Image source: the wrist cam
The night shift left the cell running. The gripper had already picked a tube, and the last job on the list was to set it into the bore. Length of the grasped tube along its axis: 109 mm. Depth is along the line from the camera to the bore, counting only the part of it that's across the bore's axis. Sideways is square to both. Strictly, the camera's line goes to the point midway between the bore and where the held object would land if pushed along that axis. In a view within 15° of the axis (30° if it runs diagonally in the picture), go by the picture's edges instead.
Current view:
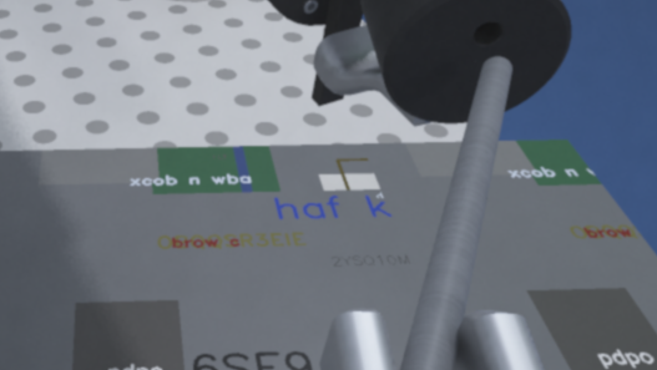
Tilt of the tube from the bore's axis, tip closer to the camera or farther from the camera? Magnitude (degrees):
24 deg farther
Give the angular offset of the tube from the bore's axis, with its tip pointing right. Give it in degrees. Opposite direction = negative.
+13
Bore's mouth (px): (488, 34)
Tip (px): (496, 69)
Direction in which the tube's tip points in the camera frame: [0.43, -0.51, 0.74]
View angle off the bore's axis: 41 deg
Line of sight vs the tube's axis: 23 deg
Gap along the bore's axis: 12.1 mm
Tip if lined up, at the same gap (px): (503, 65)
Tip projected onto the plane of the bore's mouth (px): (482, 38)
